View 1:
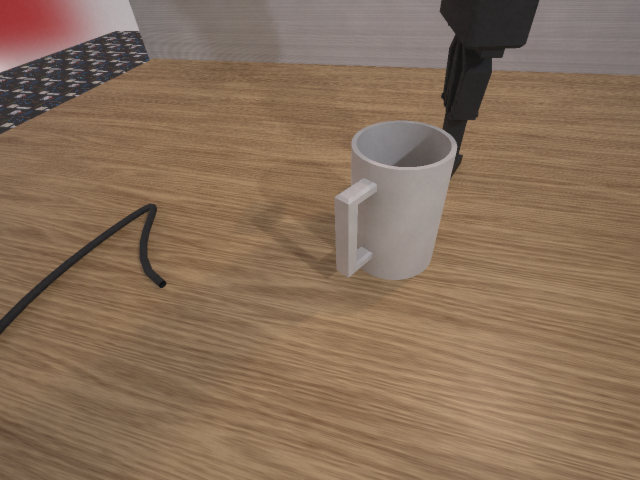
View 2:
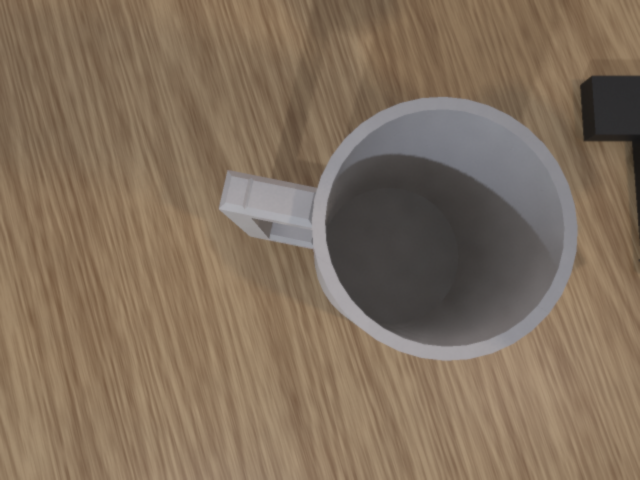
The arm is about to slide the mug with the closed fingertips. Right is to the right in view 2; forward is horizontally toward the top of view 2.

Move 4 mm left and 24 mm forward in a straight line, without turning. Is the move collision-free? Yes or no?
Yes
